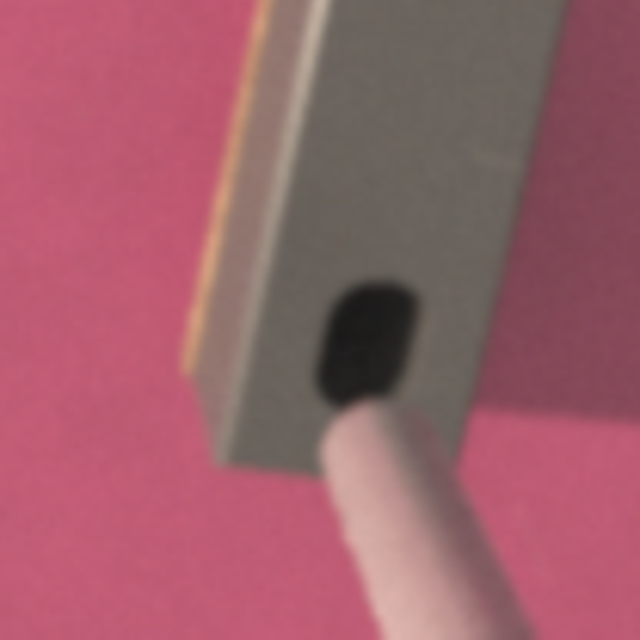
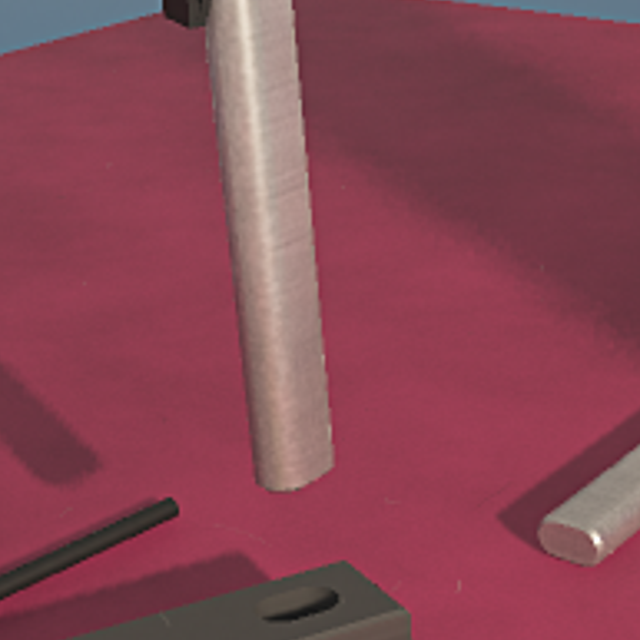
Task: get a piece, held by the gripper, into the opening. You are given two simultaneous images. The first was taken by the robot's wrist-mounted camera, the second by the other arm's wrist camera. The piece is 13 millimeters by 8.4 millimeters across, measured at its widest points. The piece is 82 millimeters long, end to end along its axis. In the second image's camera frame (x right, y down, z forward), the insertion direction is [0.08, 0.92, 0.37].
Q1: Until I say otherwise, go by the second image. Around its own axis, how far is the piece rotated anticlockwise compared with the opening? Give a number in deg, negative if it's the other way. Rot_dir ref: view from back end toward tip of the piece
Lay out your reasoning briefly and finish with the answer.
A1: Across its tip, its midline runs from (276, 472) to (314, 481)
Matched to the opening, that would run from (284, 468) to (305, 484)
So it's rolled about 26° anticlockwise
So: 26
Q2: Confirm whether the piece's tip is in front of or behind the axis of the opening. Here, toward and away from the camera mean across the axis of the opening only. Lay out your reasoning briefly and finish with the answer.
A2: The second image: tip at (295, 476), opening at (296, 604)
The first image: tip at (388, 472), opening at (371, 349)
Let g be the gap along the axis, d the offset away from the second image's camera, and s the offset to the right in the second image
s ≈ 1.3 mm
In the second image it looks 17.9 mm out along the axis: 0.88 g + 0.47 d = 17.9
In the first image it looks -2.4 mm across the axis (right is positive): 0.57 d - 0.82 s = -2.4
Solving: g = 21.6 mm, d = -2.3 mm
So: In front
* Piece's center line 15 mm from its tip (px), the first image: (431, 572)
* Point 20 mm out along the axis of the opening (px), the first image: (421, 463)
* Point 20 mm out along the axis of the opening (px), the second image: (286, 480)
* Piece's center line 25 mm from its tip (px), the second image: (278, 309)
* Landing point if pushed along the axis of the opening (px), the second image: (306, 611)
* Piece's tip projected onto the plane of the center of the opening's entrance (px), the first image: (338, 347)
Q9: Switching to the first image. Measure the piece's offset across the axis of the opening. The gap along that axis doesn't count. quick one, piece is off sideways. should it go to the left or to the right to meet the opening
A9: to the right
